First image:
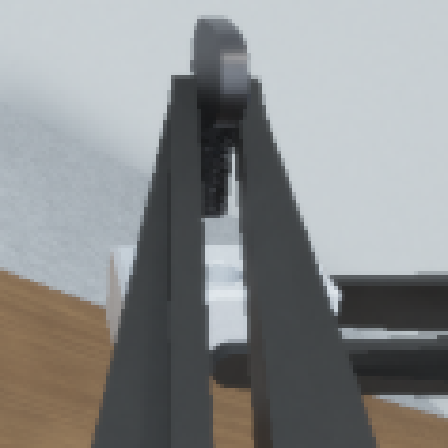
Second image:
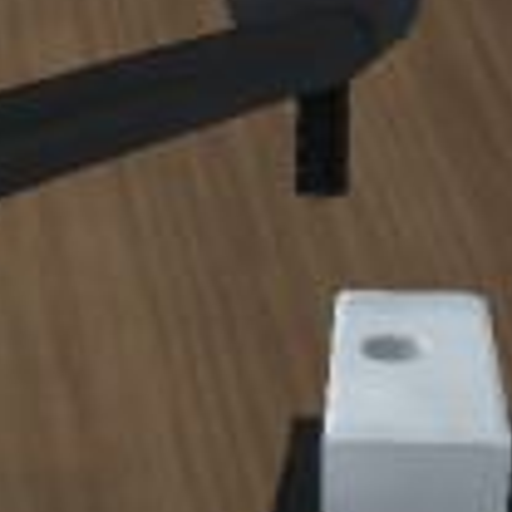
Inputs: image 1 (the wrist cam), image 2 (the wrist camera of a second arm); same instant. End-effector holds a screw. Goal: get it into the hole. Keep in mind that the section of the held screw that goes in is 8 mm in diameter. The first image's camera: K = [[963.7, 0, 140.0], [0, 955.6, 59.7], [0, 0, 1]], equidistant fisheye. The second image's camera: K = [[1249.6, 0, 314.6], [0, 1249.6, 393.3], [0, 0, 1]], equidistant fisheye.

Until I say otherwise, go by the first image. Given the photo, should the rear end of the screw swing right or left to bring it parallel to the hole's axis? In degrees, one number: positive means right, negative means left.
1

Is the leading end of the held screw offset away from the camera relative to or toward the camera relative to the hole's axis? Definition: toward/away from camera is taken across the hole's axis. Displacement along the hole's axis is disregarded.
Toward

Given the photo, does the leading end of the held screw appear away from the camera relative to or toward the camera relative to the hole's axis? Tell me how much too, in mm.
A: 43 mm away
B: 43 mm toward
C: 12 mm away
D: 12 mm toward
D

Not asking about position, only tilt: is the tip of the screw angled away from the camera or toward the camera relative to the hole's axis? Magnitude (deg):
0 degrees

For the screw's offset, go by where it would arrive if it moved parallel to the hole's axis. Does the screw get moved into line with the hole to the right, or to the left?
right
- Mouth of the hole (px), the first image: (221, 273)
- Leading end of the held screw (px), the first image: (207, 210)
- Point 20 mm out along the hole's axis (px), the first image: (231, 188)
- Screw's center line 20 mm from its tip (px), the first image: (215, 113)
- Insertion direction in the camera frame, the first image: [-0.07, 0.96, 0.28]
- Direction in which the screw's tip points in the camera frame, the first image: [-0.05, 0.96, 0.28]
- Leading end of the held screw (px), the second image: (320, 191)
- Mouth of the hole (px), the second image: (393, 347)
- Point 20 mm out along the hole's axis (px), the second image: (398, 210)
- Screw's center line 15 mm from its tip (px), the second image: (322, 85)
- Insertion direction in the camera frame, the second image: [-0.01, 0.89, 0.45]
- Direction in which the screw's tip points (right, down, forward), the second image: [-0.01, 0.90, 0.44]
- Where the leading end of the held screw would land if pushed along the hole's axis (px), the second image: (319, 323)
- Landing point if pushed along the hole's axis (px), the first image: (197, 299)
